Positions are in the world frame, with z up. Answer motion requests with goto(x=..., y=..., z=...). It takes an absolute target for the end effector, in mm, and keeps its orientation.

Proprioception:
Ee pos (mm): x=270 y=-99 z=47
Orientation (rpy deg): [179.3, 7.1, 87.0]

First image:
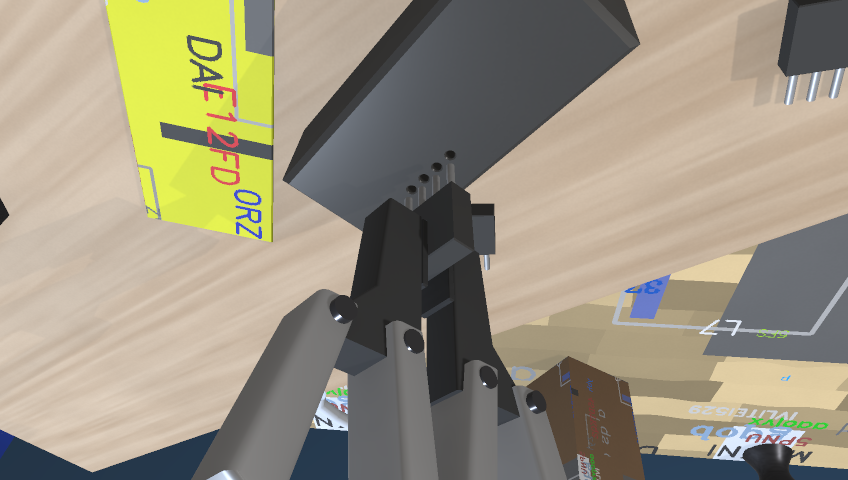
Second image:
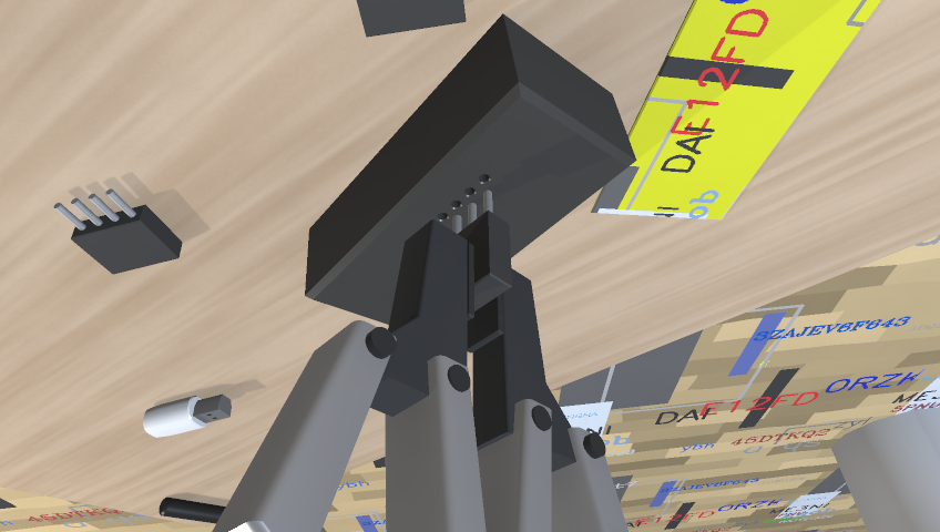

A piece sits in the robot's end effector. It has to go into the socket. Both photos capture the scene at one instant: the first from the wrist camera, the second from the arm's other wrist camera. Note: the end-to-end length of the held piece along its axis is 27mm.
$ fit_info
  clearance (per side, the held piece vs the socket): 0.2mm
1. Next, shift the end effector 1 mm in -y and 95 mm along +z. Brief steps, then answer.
Now at x=270 y=-99 z=47
Move by x=0 y=-1 z=95
x: 270 + 0 = 270
y: -99 - 1 = -100
z: 47 + 95 = 142
=> goto(x=270, y=-100, z=142)

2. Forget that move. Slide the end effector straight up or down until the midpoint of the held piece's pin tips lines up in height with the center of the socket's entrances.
goto(x=270, y=-99, z=43)
